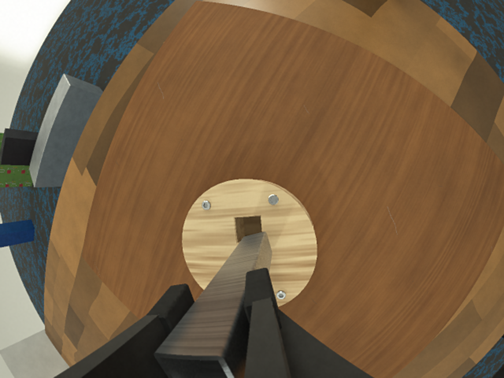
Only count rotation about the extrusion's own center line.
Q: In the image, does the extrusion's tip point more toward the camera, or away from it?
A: away
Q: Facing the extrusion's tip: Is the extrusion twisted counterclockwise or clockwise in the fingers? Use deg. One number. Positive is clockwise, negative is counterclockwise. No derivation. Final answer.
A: +1.3
